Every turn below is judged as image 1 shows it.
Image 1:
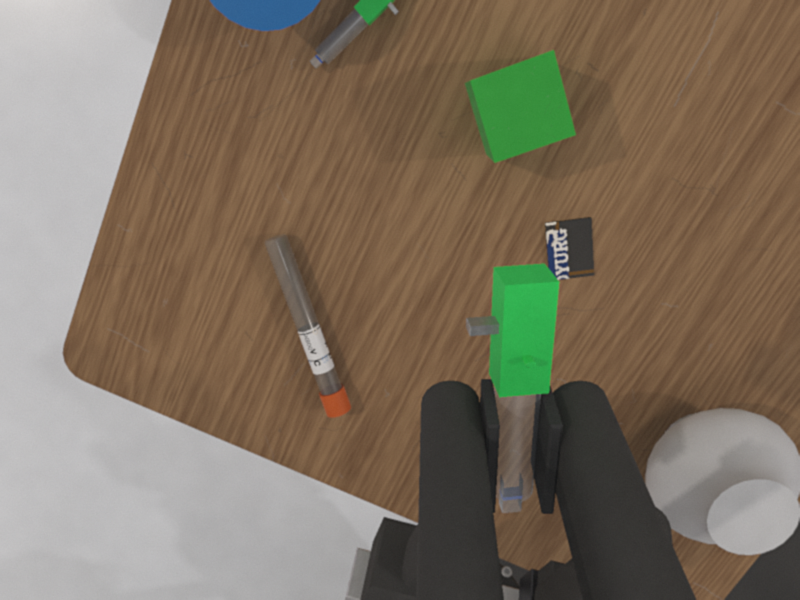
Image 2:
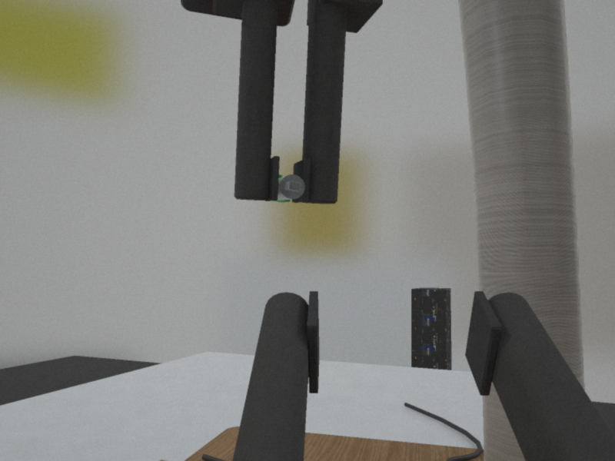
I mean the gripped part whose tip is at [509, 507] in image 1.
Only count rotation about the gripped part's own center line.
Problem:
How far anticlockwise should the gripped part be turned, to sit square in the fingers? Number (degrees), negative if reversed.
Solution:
-9
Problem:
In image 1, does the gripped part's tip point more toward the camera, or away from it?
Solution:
Away
